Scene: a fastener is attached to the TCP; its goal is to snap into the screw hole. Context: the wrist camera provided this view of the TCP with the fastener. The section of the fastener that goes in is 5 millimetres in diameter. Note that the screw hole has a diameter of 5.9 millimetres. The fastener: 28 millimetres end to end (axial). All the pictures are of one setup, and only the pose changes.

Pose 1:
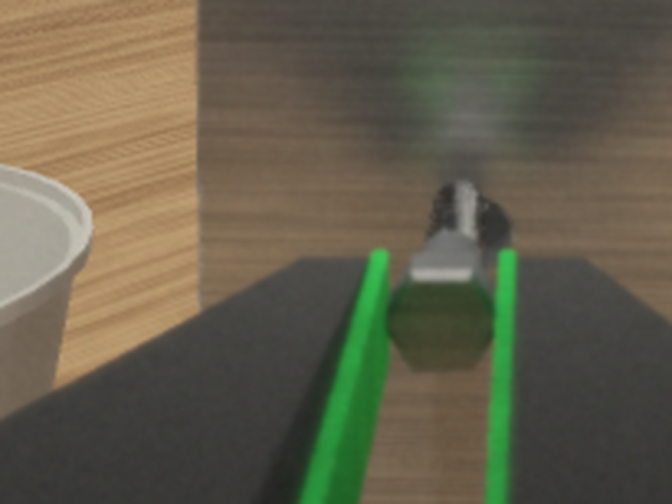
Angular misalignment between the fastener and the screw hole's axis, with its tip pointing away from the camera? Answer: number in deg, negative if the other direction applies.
1
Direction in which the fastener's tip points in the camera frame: [0.00, -0.12, 0.99]

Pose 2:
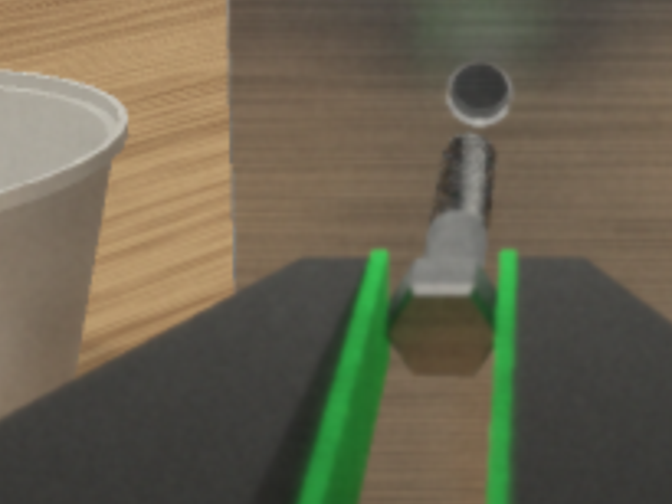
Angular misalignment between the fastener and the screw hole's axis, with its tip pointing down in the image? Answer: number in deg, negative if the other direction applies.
-11
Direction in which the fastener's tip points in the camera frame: [0.03, -0.32, 0.95]

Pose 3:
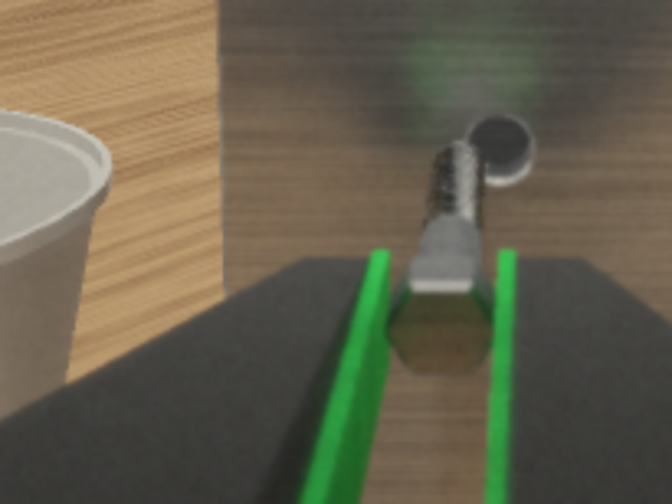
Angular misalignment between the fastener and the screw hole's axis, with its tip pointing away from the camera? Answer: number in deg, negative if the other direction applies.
-8
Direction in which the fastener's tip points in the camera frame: [0.00, -0.28, 0.96]

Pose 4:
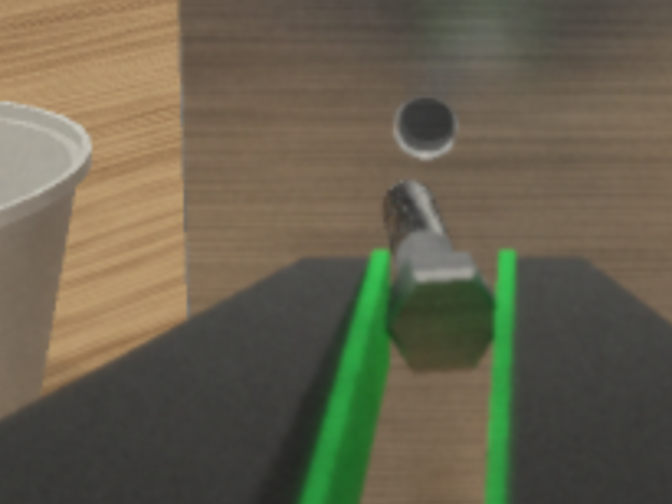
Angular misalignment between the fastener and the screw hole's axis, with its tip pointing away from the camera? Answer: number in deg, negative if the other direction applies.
3
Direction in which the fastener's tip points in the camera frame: [-0.17, -0.13, 0.98]

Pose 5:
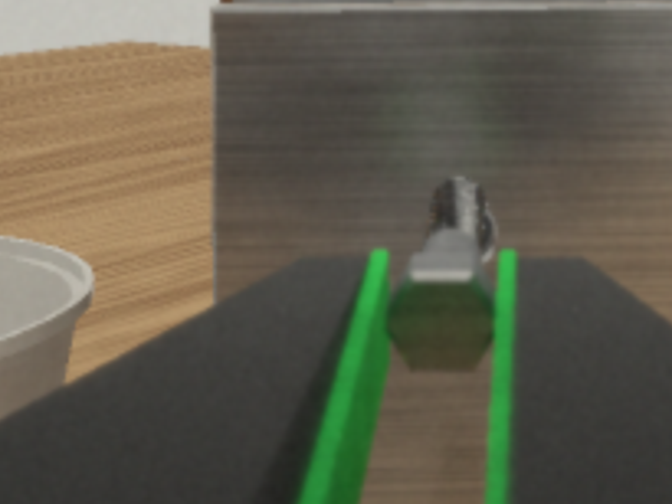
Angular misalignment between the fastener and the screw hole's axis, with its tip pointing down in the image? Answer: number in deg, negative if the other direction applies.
-7
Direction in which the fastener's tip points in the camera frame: [0.00, -0.14, 0.99]

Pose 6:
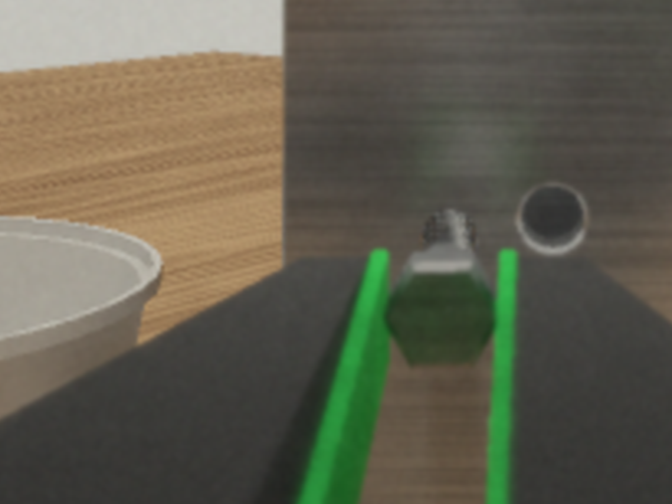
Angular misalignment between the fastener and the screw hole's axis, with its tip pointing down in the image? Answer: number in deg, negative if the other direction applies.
0
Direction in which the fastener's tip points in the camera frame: [-0.03, -0.01, 1.00]

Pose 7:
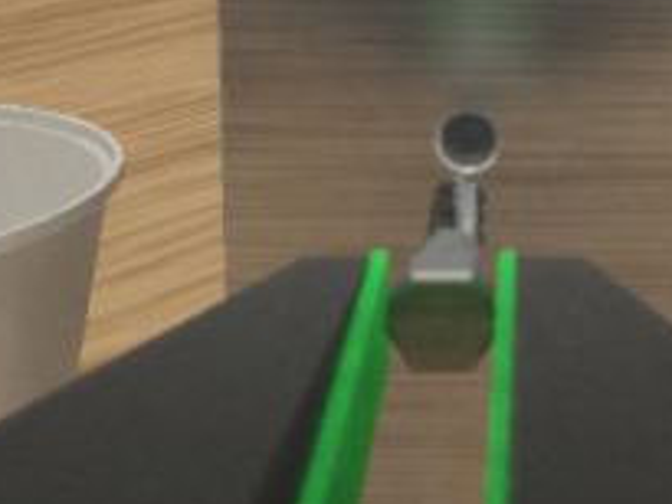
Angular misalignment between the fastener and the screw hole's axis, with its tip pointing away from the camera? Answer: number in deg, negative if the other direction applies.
0
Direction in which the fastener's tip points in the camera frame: [0.00, -0.14, 0.99]
